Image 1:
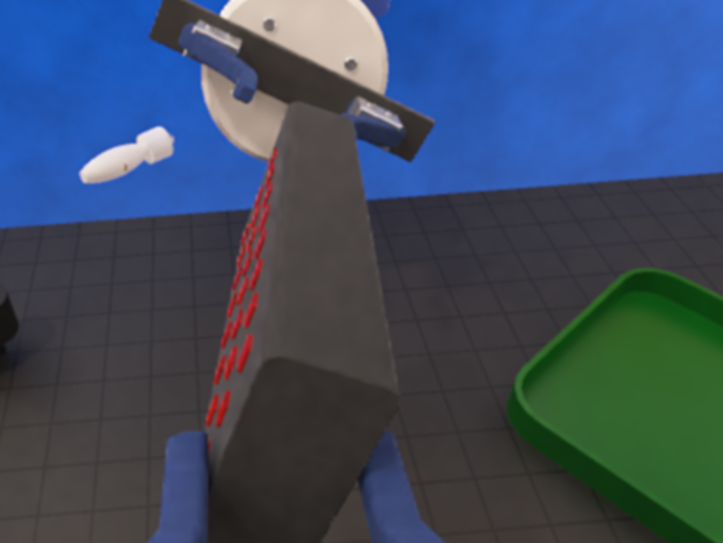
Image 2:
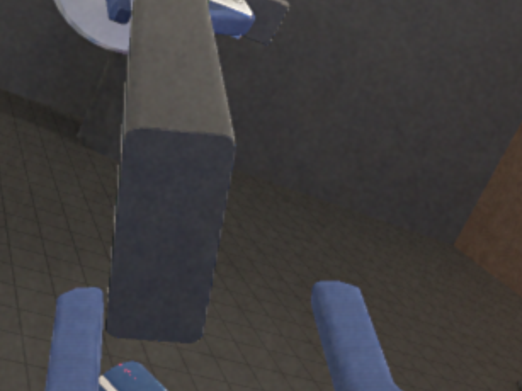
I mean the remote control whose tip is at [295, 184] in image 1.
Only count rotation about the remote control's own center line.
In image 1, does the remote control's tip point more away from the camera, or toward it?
Away
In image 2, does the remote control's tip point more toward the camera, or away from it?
Toward
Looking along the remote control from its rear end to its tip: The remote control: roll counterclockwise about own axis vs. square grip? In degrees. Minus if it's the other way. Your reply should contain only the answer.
-18
